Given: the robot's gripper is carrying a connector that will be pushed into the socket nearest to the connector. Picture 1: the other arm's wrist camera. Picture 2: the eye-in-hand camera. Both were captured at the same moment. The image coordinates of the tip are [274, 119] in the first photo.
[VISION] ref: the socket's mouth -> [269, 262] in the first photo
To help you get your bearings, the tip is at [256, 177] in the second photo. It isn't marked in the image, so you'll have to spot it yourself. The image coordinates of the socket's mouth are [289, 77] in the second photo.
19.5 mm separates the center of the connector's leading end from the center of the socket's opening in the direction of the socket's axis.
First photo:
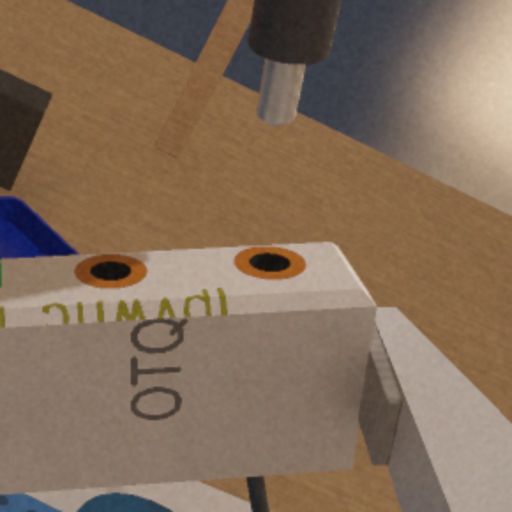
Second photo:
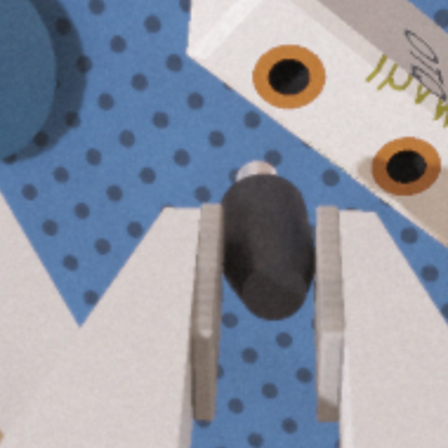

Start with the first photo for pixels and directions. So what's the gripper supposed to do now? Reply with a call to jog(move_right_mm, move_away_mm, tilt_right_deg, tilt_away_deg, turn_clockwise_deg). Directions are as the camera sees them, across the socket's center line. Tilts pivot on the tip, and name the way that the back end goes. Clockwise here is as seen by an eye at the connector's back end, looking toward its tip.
jog(1.0, -6.2, -6, 8, 0)
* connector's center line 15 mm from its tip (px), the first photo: [293, 17]
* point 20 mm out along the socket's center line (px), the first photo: [280, 131]
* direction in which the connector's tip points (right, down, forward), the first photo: [-0.06, 0.77, 0.64]
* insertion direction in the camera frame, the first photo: [0.01, 0.86, 0.51]
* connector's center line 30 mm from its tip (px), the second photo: [273, 287]
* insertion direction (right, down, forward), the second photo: [-0.03, -0.58, 0.81]
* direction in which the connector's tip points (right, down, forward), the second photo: [-0.10, -0.45, 0.89]
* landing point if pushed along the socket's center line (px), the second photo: [256, 103]
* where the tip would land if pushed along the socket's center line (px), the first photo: [264, 243]
